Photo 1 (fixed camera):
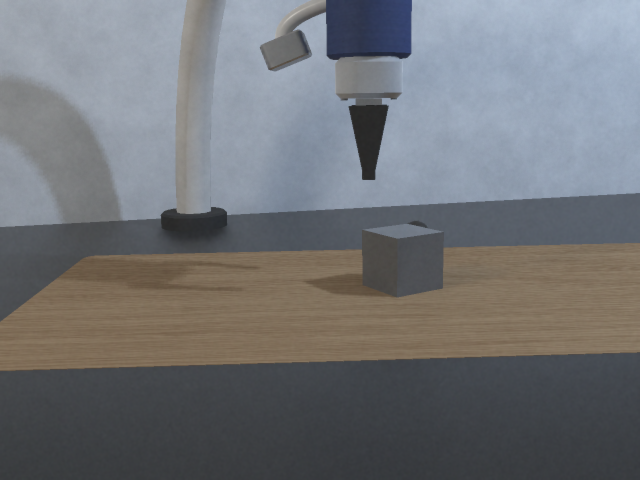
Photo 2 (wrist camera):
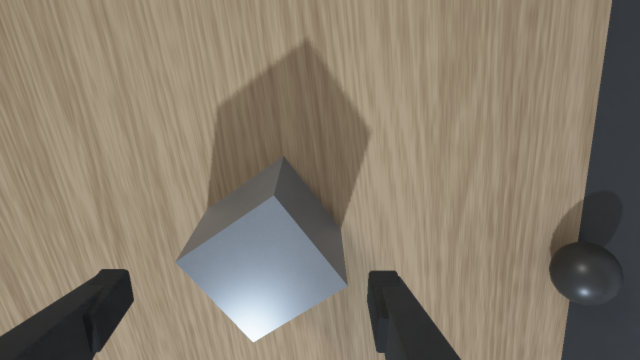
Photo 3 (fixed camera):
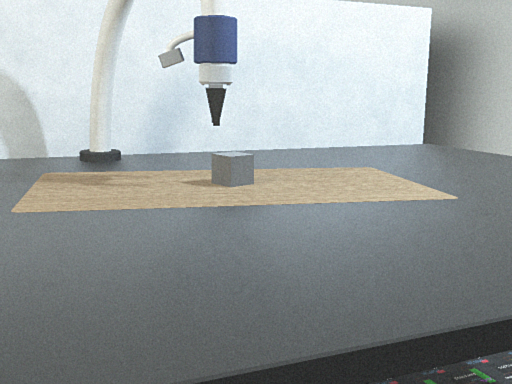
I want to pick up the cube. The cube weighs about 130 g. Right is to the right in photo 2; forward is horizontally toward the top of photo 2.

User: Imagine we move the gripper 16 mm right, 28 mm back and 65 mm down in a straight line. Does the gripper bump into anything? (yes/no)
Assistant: yes
